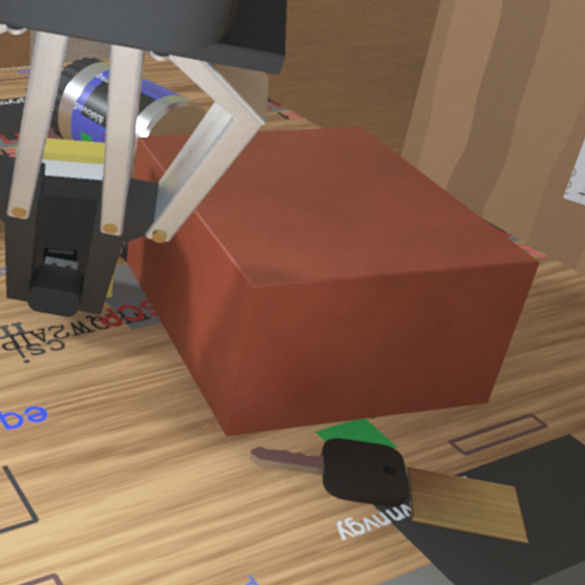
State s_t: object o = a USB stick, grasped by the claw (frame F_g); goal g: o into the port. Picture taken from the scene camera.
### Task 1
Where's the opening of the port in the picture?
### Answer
[60, 254]
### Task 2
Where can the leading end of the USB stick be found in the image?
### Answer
[61, 264]
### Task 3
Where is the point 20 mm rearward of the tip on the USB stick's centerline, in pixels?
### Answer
[56, 286]
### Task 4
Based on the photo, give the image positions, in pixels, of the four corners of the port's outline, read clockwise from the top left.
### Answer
[44, 247], [77, 250], [76, 262], [43, 259]
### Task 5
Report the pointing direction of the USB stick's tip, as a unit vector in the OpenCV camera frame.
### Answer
[0.06, -0.44, 0.90]
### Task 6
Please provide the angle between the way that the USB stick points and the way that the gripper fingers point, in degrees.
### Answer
59°
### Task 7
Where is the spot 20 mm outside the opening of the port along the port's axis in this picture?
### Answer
[54, 281]
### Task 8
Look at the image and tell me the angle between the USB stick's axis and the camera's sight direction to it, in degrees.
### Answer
23°
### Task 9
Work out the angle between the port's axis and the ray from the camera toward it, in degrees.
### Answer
29°
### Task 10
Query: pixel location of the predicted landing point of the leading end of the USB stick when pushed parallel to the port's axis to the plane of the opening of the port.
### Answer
[63, 256]
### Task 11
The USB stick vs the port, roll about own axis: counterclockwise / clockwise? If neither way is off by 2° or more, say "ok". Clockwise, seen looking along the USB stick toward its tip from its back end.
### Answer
clockwise
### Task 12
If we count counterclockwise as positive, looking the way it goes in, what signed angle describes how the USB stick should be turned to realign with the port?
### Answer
6°
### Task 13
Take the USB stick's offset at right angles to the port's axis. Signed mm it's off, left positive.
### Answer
-1.4 mm
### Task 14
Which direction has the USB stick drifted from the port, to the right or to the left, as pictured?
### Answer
It has drifted to the right.
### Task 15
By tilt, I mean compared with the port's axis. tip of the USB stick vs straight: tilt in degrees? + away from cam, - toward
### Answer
+7°
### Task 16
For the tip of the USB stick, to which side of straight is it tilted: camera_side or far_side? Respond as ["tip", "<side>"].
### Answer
["tip", "far_side"]
